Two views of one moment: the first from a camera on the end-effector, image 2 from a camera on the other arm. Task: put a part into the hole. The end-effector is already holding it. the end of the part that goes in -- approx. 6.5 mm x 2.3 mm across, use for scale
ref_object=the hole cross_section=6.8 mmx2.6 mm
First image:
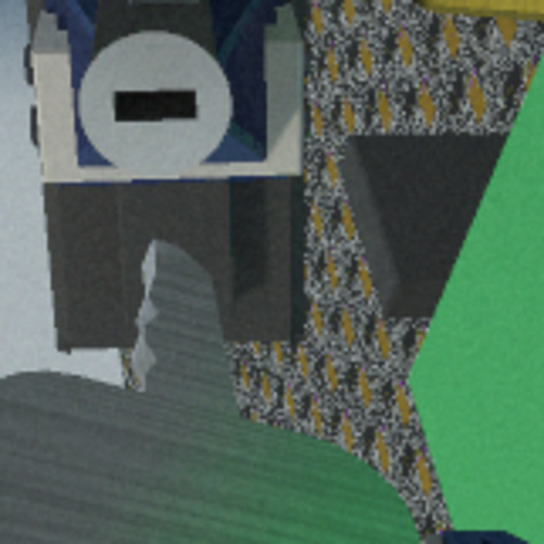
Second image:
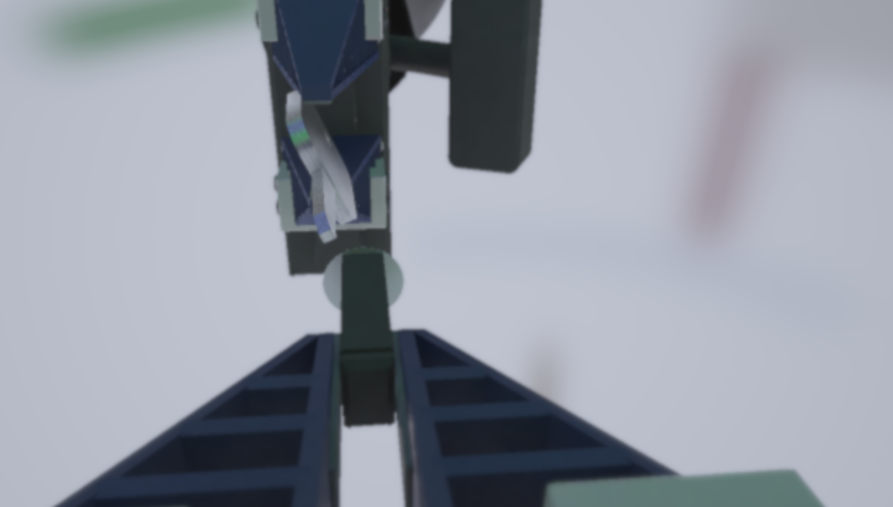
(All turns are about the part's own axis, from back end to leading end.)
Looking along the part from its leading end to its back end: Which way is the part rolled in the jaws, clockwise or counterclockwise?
Counterclockwise

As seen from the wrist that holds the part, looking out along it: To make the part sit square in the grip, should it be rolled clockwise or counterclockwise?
Counterclockwise

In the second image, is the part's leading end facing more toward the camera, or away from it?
Toward

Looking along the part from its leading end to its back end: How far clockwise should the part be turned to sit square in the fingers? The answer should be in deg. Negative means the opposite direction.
22.9
